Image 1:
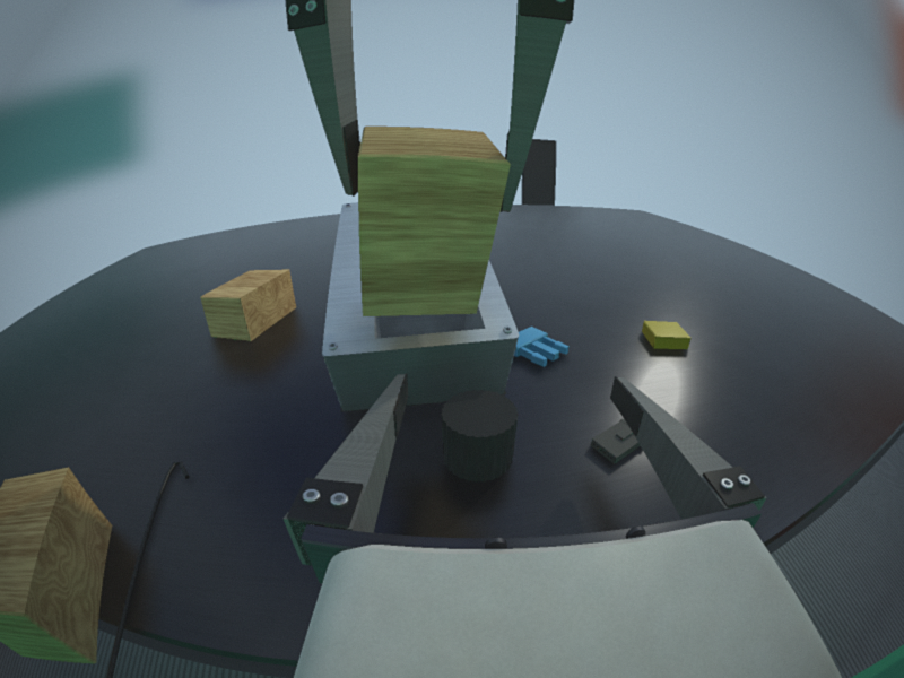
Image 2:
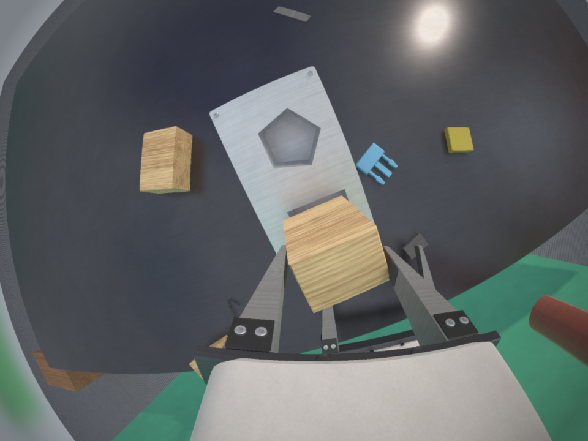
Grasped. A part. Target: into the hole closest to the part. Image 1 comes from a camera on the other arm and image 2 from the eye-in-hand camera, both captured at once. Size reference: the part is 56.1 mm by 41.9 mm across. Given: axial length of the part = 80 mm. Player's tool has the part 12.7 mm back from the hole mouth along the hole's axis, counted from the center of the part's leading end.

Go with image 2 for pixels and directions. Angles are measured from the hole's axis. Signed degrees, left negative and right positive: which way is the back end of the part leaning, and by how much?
+5°

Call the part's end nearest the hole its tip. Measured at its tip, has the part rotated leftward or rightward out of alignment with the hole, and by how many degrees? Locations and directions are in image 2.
Leftward, 5°

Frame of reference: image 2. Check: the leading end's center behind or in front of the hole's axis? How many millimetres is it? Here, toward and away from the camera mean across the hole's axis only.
behind, 0.8 mm

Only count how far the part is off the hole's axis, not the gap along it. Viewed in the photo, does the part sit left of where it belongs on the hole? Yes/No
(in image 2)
Yes

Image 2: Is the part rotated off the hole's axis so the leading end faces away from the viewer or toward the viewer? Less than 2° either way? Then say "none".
none

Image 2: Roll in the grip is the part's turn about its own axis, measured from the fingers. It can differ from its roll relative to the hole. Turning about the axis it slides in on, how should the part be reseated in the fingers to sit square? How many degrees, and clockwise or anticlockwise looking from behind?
24 degrees clockwise

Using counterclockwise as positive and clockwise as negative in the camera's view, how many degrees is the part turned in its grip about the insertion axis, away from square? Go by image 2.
+24°

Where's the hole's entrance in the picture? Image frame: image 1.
(426, 305)

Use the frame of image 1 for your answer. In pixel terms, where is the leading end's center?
(416, 288)

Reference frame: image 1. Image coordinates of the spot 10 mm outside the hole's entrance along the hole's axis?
(425, 291)

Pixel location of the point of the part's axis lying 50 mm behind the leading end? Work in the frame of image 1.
(423, 203)

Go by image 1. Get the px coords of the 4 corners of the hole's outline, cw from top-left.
(373, 285), (469, 277), (485, 328), (374, 338)

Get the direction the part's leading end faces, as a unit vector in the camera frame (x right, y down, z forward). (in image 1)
[-0.12, 0.68, 0.73]

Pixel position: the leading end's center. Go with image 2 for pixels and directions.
(320, 228)

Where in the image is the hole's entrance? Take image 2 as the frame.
(323, 220)

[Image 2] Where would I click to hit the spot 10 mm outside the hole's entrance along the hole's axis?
(325, 224)

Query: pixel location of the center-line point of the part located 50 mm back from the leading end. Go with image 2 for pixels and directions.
(333, 252)

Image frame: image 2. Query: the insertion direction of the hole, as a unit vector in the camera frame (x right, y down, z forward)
[0.00, -0.34, 0.94]

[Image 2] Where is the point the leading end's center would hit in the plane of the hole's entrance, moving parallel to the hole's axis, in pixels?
(319, 223)

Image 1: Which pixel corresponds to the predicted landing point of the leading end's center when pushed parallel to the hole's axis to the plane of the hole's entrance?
(417, 306)
